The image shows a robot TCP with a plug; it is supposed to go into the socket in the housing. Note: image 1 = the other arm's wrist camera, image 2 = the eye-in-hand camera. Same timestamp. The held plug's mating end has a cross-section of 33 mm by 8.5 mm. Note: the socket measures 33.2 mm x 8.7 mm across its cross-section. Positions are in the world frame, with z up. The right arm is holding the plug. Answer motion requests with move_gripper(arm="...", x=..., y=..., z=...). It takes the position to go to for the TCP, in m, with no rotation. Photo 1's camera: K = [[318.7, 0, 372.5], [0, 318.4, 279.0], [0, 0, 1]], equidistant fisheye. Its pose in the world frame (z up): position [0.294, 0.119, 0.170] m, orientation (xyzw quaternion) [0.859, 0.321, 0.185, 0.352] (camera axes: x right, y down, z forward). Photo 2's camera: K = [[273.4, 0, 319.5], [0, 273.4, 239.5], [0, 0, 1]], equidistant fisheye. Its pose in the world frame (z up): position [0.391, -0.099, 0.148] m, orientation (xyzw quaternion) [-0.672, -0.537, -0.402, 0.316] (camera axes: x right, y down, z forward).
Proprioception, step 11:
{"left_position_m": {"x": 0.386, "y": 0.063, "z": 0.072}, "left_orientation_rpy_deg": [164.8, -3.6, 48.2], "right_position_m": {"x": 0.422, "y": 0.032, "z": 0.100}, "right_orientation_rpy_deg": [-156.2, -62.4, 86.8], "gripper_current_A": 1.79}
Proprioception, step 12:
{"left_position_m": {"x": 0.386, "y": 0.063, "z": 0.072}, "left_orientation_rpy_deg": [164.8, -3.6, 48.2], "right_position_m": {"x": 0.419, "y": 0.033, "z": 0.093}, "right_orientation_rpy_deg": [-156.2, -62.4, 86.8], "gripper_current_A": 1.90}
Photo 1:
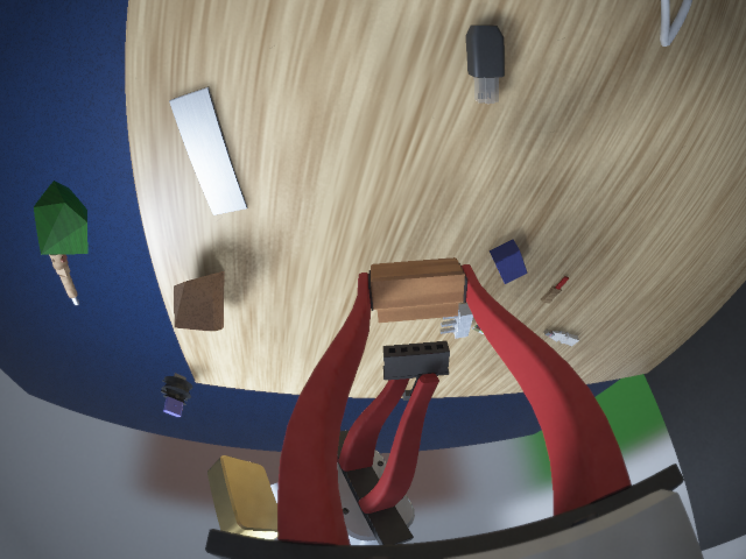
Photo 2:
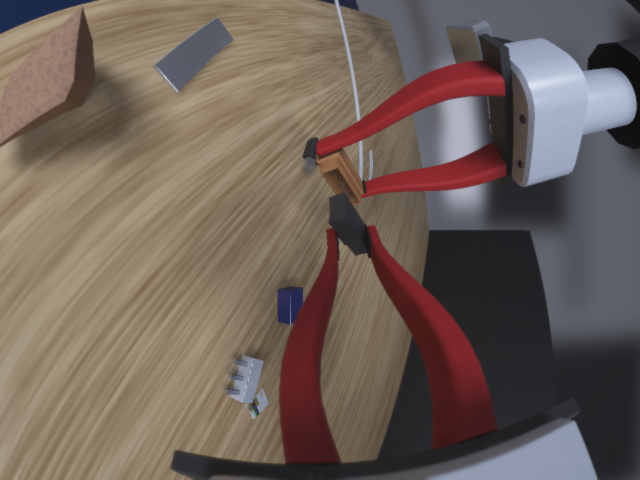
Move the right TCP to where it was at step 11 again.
move_gripper(arm="right", x=0.422, y=0.032, z=0.100)
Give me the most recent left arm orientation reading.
[164.8, -3.6, 48.2]
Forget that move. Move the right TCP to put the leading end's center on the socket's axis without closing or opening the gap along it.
move_gripper(arm="right", x=0.420, y=0.033, z=0.091)
